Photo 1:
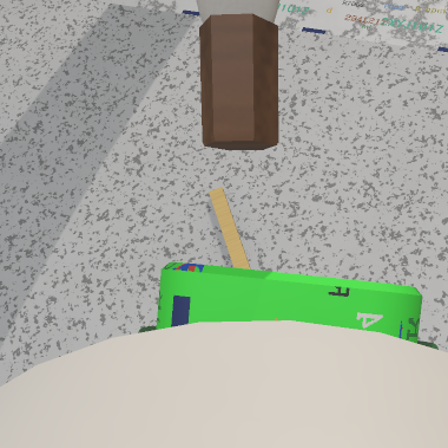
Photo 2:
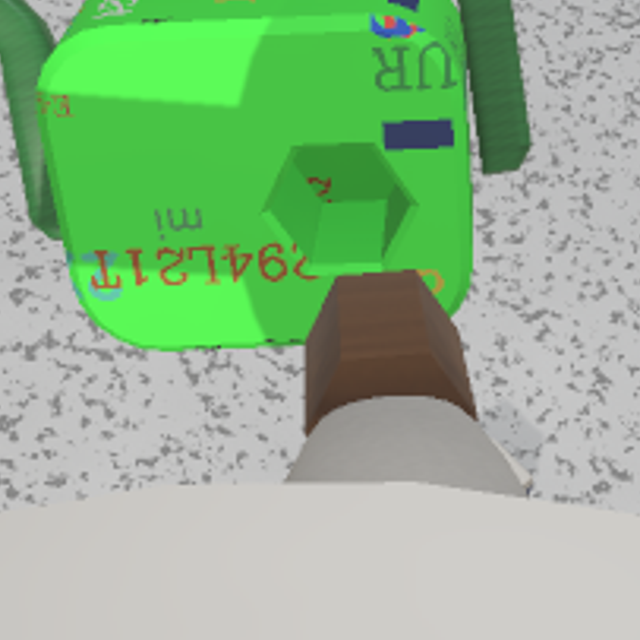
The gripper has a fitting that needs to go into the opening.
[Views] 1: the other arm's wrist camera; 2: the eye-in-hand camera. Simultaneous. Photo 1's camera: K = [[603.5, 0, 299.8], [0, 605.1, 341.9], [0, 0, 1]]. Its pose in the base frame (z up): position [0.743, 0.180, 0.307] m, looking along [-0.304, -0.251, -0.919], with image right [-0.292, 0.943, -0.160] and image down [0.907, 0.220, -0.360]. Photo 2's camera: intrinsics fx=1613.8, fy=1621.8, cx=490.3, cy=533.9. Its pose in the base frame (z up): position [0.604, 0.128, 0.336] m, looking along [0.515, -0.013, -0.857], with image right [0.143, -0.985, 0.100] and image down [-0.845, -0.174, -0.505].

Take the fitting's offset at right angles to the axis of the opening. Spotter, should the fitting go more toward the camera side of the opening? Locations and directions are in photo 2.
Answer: Yes

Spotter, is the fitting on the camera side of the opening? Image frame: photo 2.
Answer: No

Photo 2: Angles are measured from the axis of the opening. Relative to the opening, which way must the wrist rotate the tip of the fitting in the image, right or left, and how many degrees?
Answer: Right, 4 degrees

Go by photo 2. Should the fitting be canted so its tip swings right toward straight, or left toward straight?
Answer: Right

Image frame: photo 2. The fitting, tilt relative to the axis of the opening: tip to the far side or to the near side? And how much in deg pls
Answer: far side, 7 degrees

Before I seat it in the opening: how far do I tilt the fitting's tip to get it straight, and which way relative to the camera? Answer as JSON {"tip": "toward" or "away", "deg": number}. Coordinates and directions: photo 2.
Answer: {"tip": "toward", "deg": 7}
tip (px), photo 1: (240, 145)
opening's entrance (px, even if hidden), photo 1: (253, 272)
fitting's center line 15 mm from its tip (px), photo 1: (238, 49)
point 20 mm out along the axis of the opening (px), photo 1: (265, 149)
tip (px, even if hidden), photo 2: (381, 333)
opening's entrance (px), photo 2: (339, 210)
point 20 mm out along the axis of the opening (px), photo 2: (324, 309)
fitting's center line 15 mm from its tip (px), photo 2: (389, 407)
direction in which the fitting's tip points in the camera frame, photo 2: [-0.10, -0.48, 0.87]
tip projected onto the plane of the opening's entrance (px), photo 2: (390, 228)
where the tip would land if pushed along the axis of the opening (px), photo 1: (228, 270)

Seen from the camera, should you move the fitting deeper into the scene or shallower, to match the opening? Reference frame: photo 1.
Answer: Shallower

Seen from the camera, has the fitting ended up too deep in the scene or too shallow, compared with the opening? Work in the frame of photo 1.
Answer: Too deep

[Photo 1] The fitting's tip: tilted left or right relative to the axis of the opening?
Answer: right

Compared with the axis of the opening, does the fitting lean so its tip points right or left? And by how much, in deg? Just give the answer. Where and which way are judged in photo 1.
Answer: right, 6 degrees
